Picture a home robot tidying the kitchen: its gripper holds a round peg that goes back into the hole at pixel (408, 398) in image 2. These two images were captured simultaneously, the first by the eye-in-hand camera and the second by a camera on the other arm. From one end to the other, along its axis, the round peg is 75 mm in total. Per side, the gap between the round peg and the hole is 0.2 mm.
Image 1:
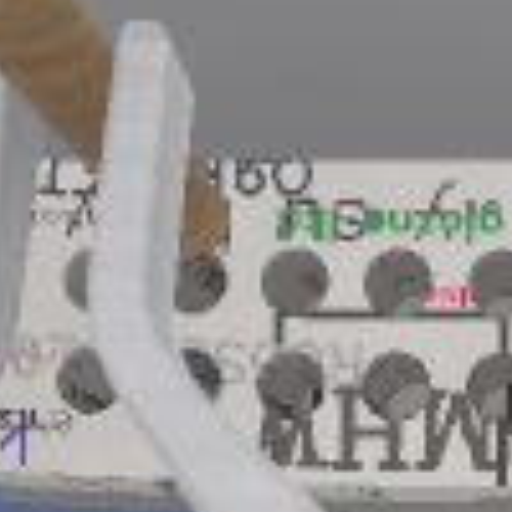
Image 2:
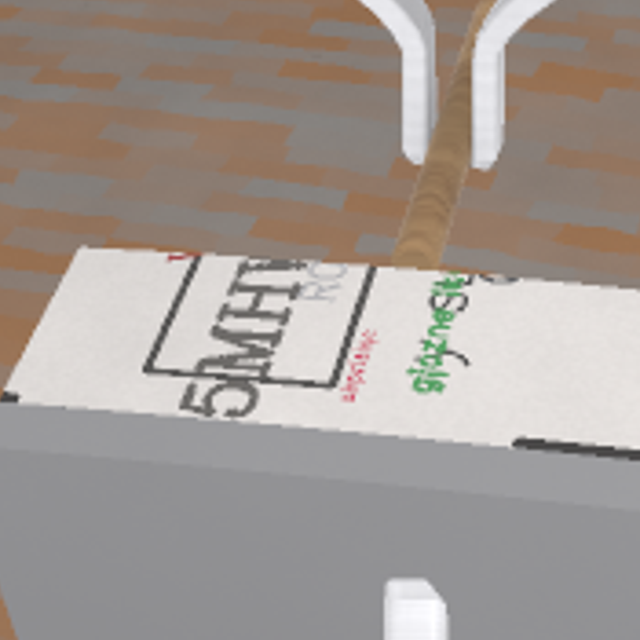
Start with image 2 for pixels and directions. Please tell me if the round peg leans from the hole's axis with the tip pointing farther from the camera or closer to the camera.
Closer
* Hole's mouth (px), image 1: [294, 281]
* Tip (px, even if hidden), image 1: [194, 223]
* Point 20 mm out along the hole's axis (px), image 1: [257, 238]
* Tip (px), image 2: [414, 264]
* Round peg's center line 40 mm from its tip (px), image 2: [461, 113]
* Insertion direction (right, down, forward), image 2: [-0.16, 0.77, -0.62]
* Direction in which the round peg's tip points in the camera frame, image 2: [-0.14, 0.74, -0.66]
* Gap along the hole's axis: 25.8 mm
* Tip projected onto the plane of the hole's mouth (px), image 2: [373, 395]
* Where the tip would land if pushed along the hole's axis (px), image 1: [252, 281]
